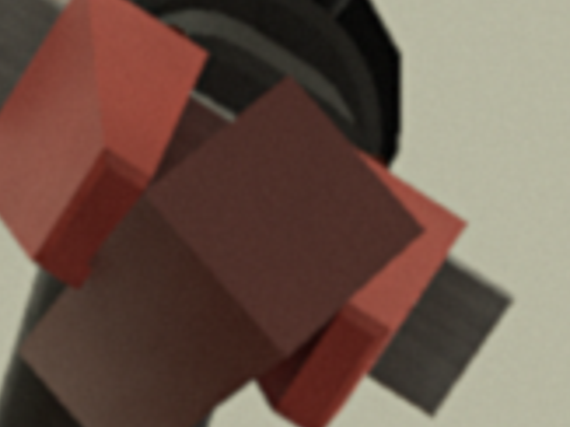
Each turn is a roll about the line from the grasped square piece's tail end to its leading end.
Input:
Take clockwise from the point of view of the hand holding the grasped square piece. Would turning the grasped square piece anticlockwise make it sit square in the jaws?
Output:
No
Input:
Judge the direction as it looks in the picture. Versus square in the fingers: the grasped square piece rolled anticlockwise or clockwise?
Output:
Clockwise
